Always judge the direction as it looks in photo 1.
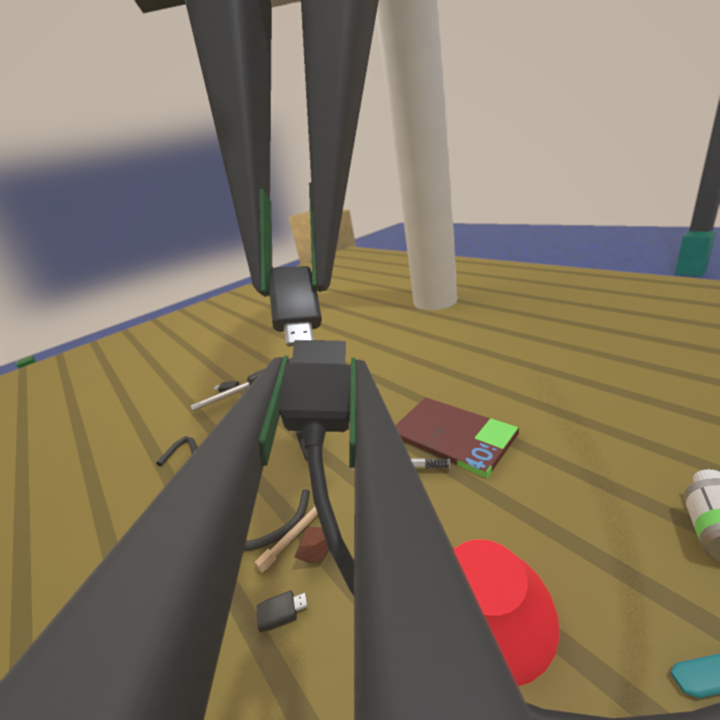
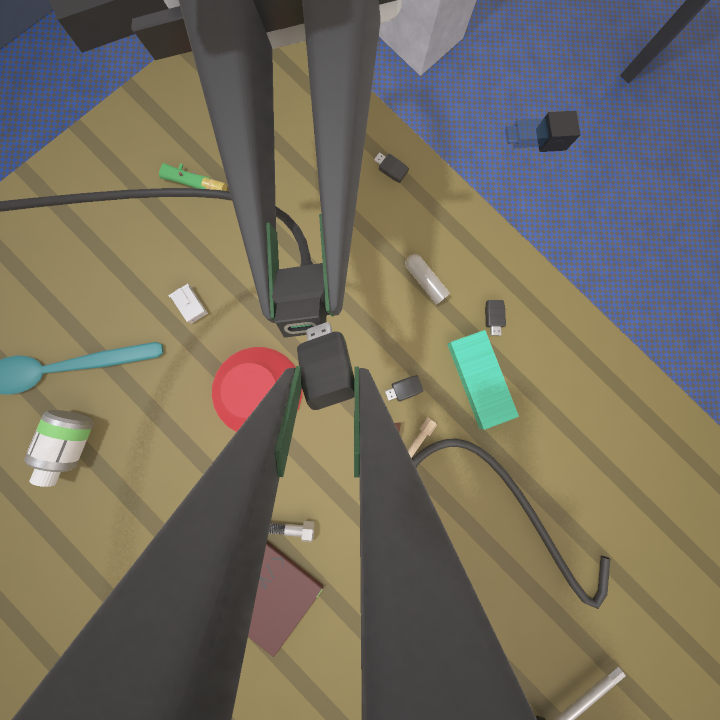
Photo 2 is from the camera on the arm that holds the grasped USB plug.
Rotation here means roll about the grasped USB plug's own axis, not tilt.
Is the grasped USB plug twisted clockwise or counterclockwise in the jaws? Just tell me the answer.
Clockwise
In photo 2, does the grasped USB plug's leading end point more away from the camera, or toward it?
Away
